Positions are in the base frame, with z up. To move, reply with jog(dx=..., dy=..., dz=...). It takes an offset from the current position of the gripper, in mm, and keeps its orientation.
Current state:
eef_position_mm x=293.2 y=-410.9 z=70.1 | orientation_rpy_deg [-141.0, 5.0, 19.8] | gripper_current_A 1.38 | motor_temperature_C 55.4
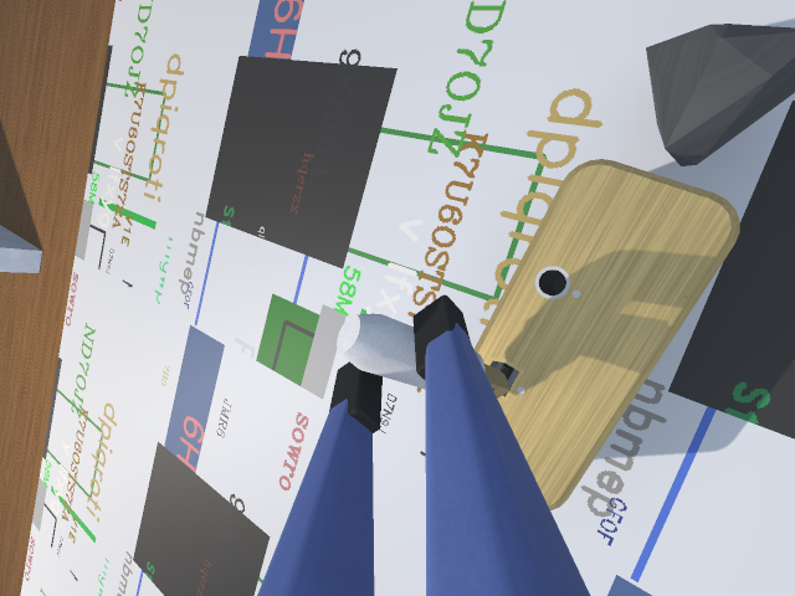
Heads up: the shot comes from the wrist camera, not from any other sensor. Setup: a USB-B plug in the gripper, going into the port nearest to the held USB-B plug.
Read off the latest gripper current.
1.38 A
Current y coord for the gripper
-410.9
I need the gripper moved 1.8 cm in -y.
jog(dx=0.0, dy=-18.0, dz=0.0)
